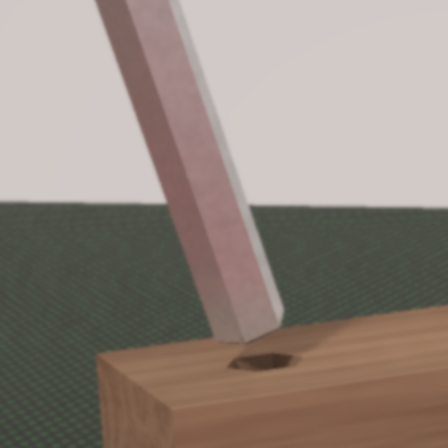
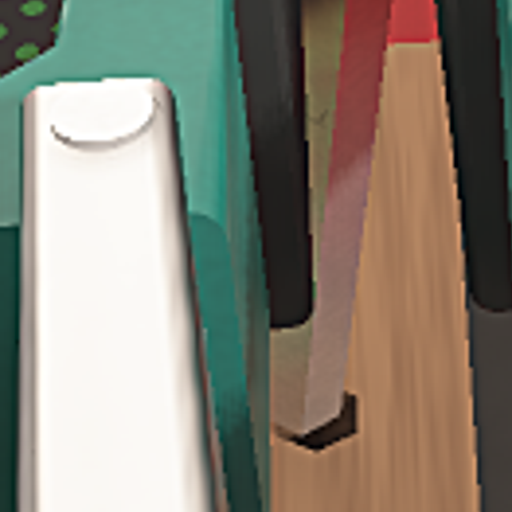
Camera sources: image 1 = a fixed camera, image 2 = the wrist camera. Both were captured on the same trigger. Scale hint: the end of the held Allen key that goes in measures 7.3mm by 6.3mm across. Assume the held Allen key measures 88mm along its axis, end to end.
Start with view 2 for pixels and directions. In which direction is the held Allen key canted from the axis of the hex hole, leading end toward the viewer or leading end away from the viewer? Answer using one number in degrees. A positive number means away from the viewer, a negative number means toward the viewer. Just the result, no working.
18
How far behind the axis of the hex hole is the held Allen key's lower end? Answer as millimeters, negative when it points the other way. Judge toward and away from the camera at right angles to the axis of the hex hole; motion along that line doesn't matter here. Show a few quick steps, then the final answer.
View 2: leading end at (299, 396), hex hole at (316, 416)
View 1: leading end at (251, 329), hex hole at (264, 362)
Let g be the gap along the axis, d the offset away from view 2's camera, and s the offset to the right in view 2
s ≈ -1.2 mm
In view 2 it looks 1.6 mm out along the axis: 0.69 g + 0.73 d = 1.6
In view 1 it looks 3.2 mm out along the axis: 0.97 g + 0.09 d - 0.21 s = 3.2
Solving: g = 3.1 mm, d = -0.7 mm
Final answer: -0.7
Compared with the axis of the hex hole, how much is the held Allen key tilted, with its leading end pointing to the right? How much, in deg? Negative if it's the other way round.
-6
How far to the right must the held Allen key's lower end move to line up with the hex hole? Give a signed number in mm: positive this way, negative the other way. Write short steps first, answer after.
Leading end at (299, 396), hex hole at (316, 416)
Gap along the axis ≈ 3.1 mm
Pushed straight in, it lands at (302, 423)
Its miss has a component of 14.8 px to the left
Scale that way ≈ 12.36 px/mm
Offset = 14.8 / 12.36 = 1.2 mm
Final answer: 1.2
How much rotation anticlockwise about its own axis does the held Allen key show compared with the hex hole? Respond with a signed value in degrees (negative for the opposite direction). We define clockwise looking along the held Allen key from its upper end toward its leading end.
2
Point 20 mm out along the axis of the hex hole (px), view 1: (250, 152)
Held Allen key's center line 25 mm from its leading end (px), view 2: (315, 240)
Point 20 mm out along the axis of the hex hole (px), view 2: (296, 234)
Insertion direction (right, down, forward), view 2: [0.10, 0.82, 0.56]
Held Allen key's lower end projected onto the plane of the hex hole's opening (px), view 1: (253, 360)
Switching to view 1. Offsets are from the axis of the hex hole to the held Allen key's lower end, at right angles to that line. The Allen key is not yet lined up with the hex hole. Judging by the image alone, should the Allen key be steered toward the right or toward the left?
Toward the right
